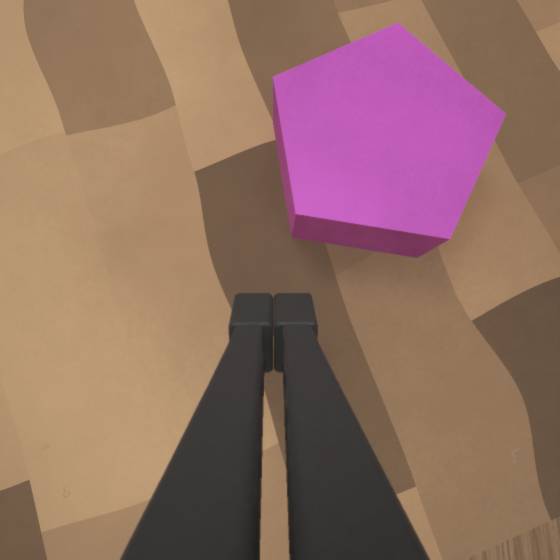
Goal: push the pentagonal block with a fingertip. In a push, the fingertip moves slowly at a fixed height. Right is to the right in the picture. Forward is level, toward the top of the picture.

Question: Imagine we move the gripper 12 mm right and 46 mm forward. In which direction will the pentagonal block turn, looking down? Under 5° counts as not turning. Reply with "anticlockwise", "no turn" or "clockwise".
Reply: clockwise
